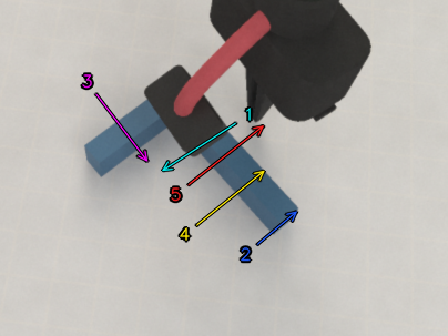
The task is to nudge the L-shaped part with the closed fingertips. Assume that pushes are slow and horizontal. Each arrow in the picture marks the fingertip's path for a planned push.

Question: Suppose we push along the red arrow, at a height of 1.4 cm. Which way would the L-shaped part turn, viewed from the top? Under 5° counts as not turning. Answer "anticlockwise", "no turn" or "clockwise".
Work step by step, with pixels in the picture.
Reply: The push goes from (188, 184) to (262, 126).
In the picture, it goes mostly right.
The center of mass is at (191, 147).
The push's line passes below the center of mass.
Pushing right, below the center of mass, turns it counterclockwise.
Answer: anticlockwise
